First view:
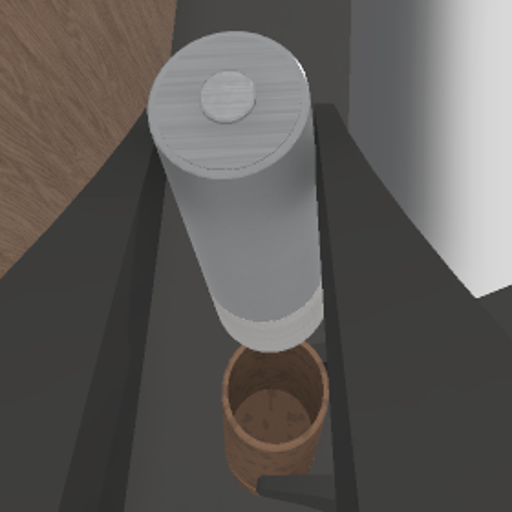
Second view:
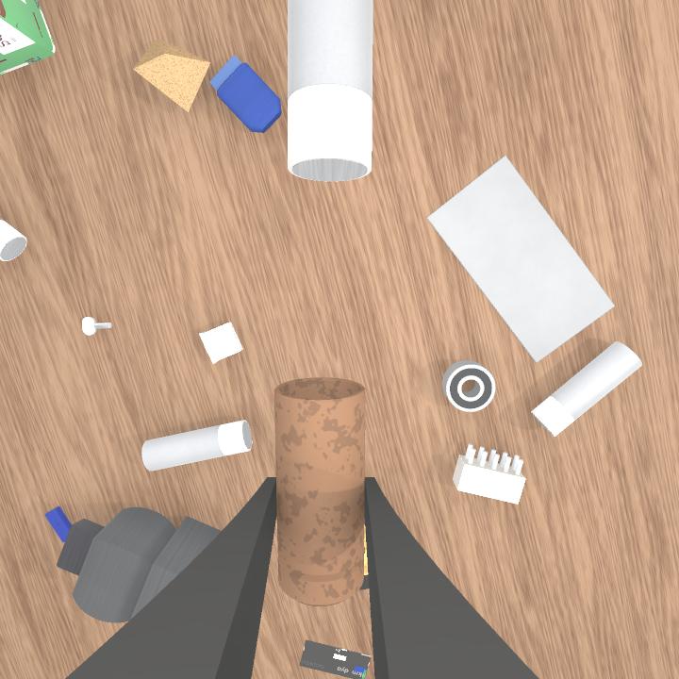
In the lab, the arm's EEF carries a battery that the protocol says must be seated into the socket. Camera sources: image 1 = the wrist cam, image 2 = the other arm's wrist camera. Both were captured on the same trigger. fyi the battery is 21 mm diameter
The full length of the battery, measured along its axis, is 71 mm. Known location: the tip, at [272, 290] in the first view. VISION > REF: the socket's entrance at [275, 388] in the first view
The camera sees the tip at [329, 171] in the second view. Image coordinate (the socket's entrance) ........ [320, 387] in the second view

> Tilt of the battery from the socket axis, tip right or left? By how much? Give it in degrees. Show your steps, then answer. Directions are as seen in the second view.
Tip at [329, 171]
30 mm back along its center line: [330, 47]
If it were straight, that would be at [329, 41]
The difference has a component of 1.1 px right
At about 4.09 px/mm, that's 1.1 / 4.09 = 0.3 mm
Its rear end leans asin(0.3 / 30) = 1° that way, so its tip points left
=> left, 1°
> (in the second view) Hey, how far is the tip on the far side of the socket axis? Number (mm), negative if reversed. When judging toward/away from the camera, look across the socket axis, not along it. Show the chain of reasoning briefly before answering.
The second view: tip at [329, 171], socket at [320, 387]
The first view: tip at [272, 290], socket at [275, 388]
Let g be the gap along the axis, d the offset away from the second view's camera, and s the offset to the right in the second view
s ≈ 2.8 mm
In the second view it looks 54.0 mm out along the axis: 0.97 g + 0.25 d = 54.0
In the first view it looks -2.3 mm across the axis (right is positive): -0.99 d - 0.12 s = -2.3
Solving: g = 55.2 mm, d = 2.0 mm
=> 2.0
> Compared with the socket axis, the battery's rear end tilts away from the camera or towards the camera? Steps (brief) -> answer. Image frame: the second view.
If it were straight, the battery would be seen about 100° from end-on
It's seen about 106° from end-on
Its rear end leans 106 - 100 = 6° away from the camera, so its tip points towards the camera
=> away
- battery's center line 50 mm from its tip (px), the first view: [244, 168]
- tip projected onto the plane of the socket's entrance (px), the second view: [330, 385]
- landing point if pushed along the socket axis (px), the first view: [266, 375]
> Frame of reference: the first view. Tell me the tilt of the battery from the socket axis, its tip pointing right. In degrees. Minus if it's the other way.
6
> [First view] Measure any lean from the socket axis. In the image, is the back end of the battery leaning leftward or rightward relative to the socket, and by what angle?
Leftward, 6°
